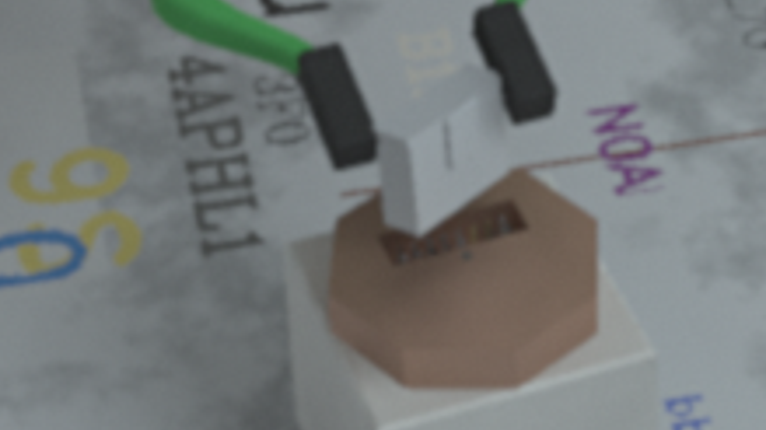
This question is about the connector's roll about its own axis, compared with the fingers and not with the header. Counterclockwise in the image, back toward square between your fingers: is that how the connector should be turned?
No
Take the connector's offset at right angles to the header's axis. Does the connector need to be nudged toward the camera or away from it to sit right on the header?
Toward it
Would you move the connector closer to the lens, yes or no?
Yes
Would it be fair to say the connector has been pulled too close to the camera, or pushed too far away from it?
pushed
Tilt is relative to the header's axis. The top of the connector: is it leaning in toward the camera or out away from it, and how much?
Out away from the camera, 10 degrees
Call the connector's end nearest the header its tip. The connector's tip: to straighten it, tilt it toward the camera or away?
Away, by 10°.
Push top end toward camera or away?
toward
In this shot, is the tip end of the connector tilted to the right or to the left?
It's tilted to the right.
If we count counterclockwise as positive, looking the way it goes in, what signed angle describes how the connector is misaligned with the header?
31°
